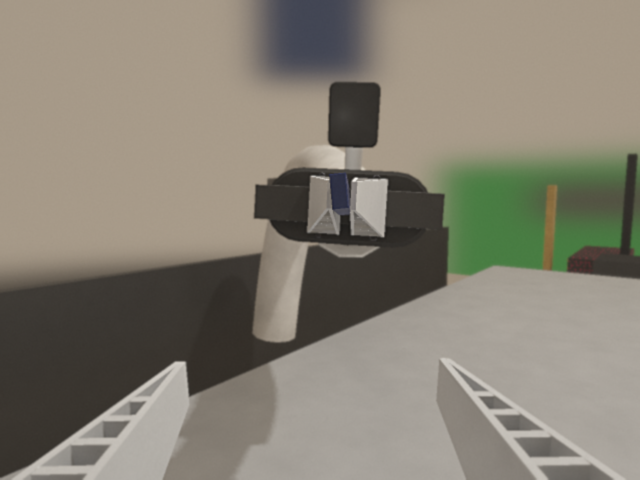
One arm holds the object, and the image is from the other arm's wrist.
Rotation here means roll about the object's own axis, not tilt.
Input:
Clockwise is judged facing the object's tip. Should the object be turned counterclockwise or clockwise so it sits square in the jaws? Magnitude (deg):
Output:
Clockwise, 9°
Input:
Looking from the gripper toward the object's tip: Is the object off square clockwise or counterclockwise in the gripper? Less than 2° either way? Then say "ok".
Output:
Clockwise
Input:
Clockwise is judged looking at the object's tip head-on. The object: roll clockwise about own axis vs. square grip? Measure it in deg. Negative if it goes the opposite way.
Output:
-9
